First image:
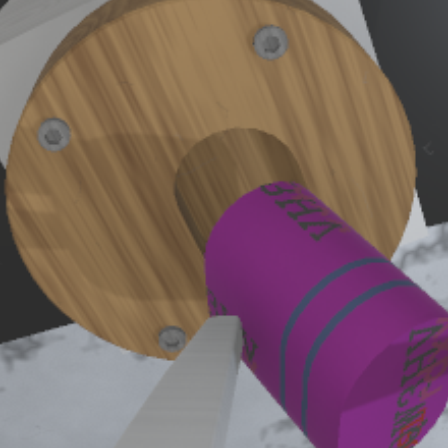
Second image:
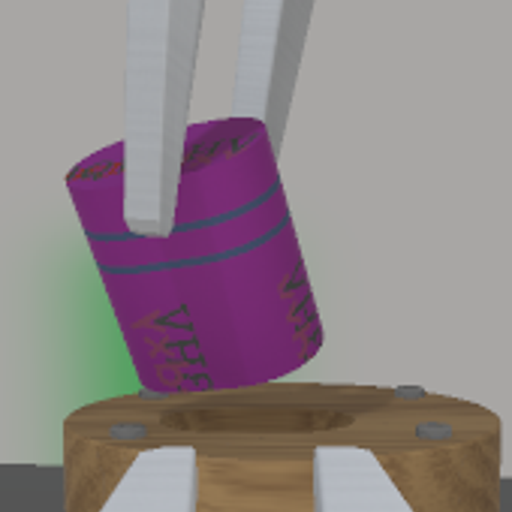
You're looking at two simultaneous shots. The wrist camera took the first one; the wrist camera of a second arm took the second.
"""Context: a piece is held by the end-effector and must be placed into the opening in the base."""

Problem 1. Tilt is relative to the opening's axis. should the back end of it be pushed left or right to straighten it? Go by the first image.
left
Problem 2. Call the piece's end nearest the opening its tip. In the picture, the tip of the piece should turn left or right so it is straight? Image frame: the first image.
right
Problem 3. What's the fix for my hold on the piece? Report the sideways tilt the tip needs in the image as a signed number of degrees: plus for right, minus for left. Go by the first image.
23°
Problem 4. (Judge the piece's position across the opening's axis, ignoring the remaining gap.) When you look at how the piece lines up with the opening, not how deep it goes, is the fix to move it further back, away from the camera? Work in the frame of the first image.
No
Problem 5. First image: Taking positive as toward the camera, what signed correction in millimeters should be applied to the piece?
+5.3 mm
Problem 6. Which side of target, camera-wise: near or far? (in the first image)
Far.
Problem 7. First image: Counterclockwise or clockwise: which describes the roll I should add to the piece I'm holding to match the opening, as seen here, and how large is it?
Counterclockwise, 17°.
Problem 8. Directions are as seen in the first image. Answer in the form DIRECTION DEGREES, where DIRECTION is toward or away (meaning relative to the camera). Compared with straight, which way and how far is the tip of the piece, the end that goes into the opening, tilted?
toward 12
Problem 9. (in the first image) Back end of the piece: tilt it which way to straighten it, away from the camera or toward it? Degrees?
Toward the camera, 12°
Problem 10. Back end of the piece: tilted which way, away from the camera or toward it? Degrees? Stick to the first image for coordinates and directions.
Away from the camera, 12°
